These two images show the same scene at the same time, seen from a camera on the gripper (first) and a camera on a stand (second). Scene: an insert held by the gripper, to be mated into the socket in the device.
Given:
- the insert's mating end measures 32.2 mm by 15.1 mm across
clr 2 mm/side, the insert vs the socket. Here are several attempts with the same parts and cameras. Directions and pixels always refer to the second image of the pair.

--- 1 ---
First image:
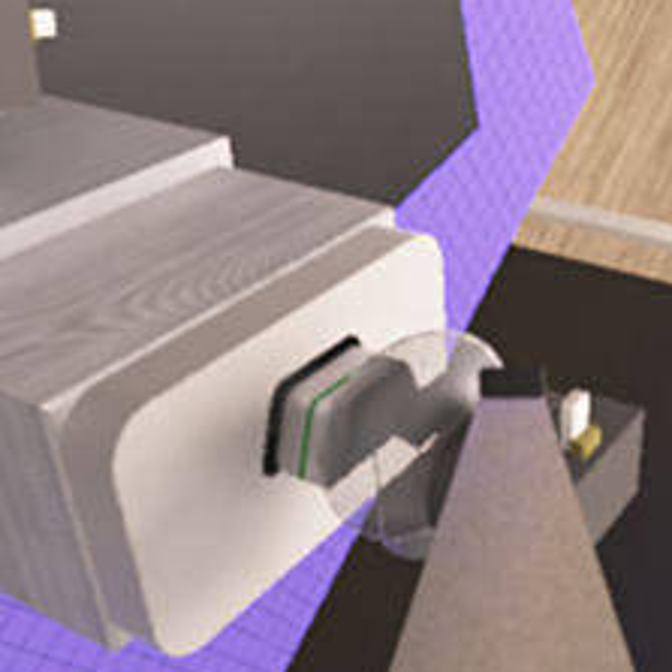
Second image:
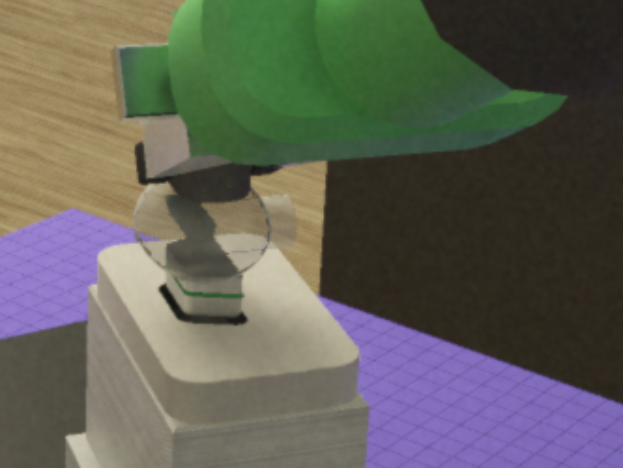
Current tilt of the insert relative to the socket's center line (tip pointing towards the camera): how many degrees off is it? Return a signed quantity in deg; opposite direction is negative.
0

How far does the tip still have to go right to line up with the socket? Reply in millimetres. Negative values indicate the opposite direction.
0
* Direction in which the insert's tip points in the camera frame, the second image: [-0.09, 0.93, 0.35]

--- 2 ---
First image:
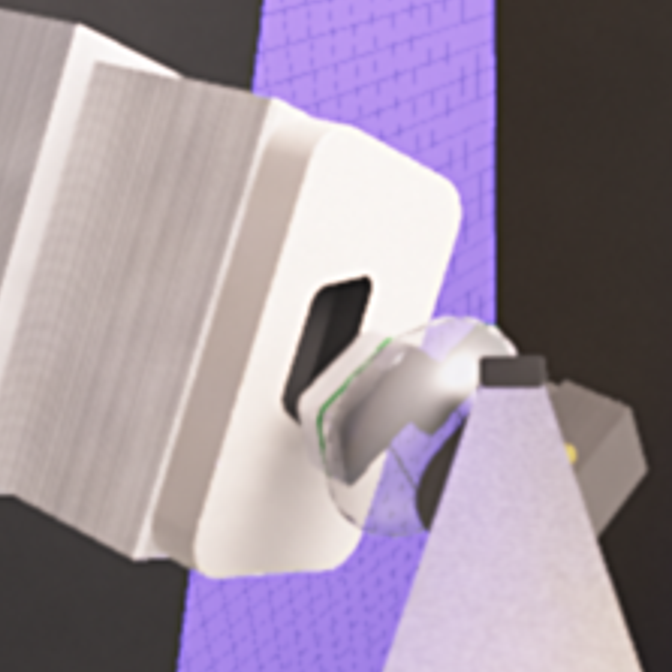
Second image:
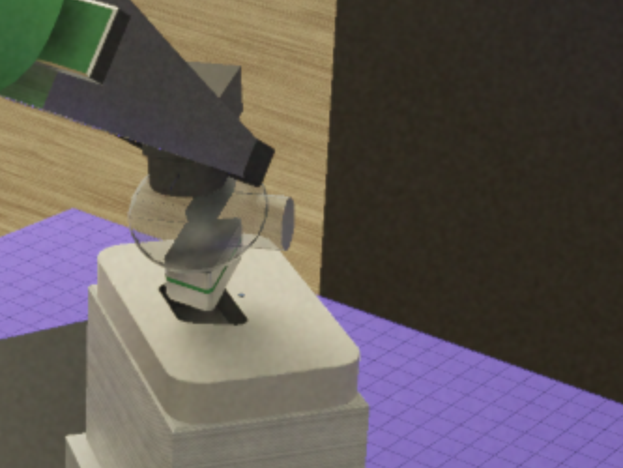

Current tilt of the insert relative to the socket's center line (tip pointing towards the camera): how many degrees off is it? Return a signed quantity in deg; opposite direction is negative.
-6

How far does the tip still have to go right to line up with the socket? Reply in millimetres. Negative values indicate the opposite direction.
-1
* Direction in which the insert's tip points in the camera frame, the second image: [-0.02, 0.89, 0.45]

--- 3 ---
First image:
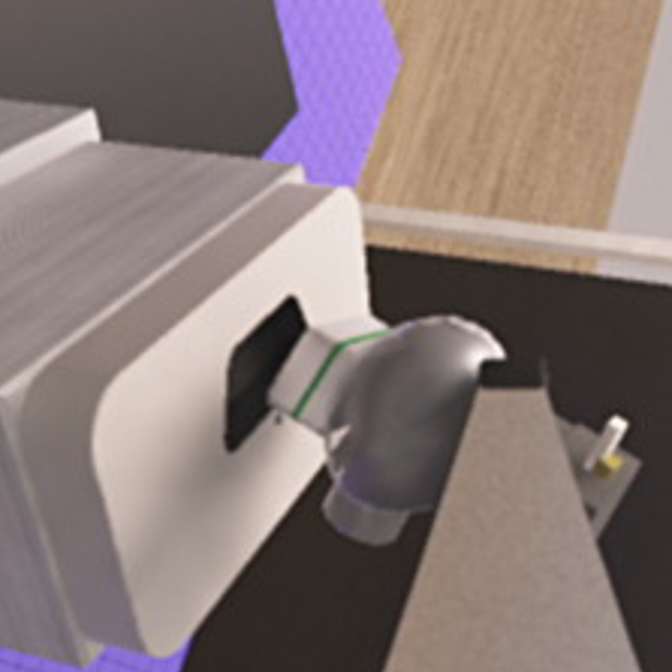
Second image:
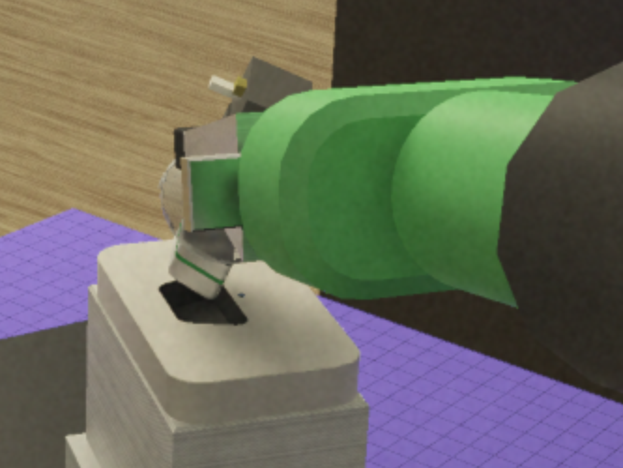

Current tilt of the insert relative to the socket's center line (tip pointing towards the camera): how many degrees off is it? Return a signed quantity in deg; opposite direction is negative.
-5

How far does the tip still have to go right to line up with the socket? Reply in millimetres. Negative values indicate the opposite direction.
2
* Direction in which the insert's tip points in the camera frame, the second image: [-0.45, 0.82, 0.34]

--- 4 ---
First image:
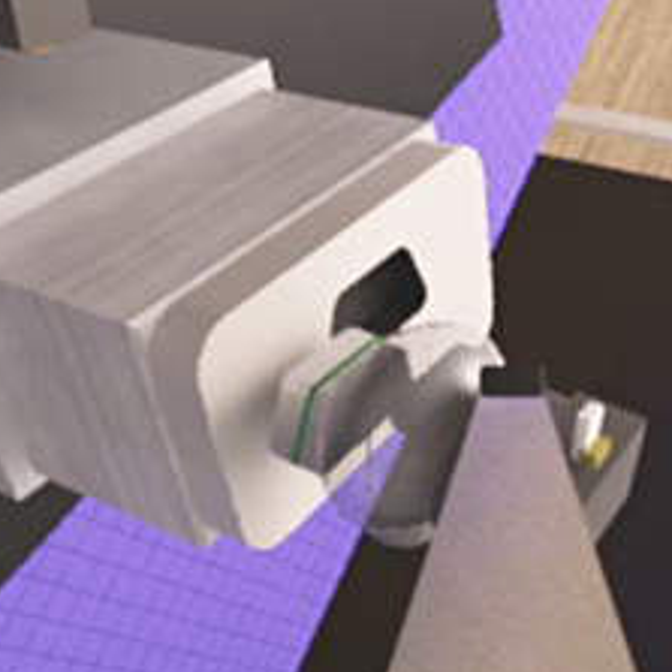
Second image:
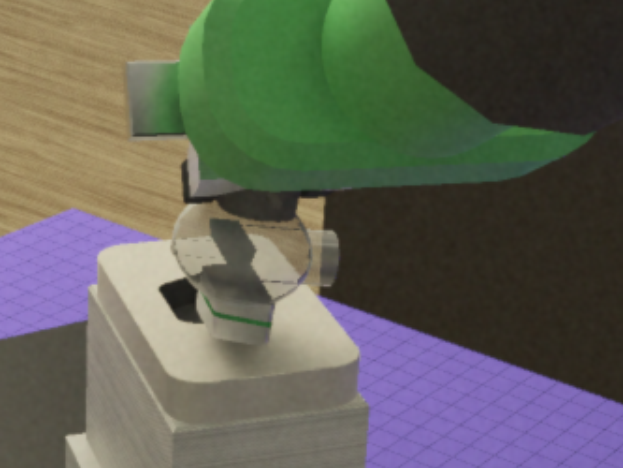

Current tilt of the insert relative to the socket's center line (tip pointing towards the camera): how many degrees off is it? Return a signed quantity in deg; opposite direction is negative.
5

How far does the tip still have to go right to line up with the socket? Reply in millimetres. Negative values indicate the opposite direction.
-8
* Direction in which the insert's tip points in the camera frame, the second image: [-0.20, 0.95, 0.24]

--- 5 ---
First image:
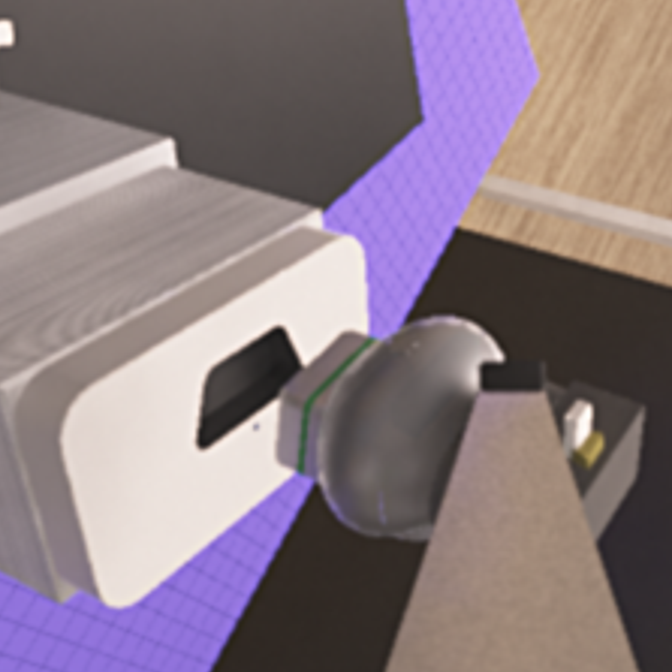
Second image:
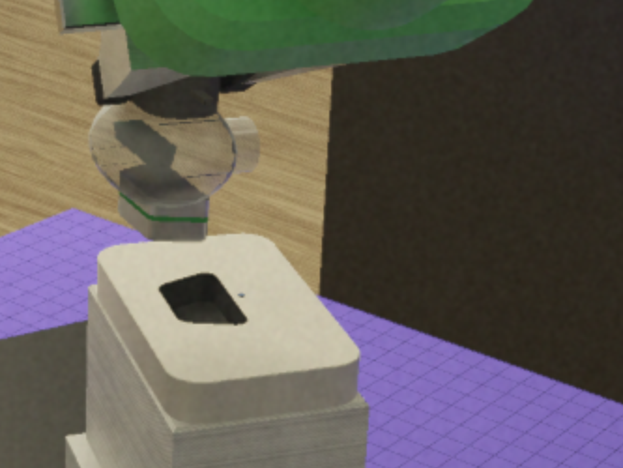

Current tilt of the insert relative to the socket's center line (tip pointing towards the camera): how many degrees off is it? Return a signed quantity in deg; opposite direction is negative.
2

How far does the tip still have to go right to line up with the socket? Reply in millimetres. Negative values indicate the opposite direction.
12
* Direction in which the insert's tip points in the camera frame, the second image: [-0.12, 0.94, 0.31]
